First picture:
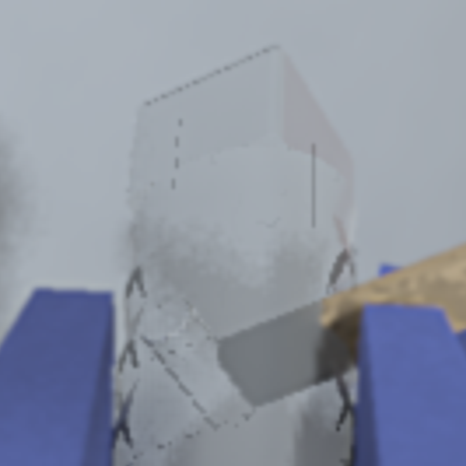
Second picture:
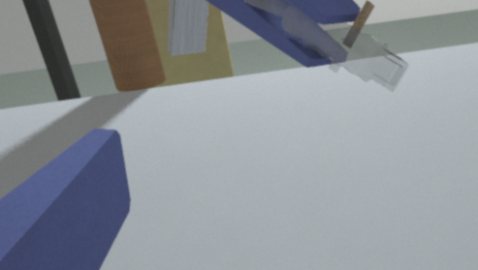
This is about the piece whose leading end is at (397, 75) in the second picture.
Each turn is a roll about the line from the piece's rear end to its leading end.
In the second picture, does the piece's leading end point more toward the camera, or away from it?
Toward

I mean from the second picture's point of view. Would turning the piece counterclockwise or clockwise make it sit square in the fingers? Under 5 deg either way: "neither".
Counterclockwise

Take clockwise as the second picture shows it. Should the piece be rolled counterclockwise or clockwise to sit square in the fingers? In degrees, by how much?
Counterclockwise, 31 deg
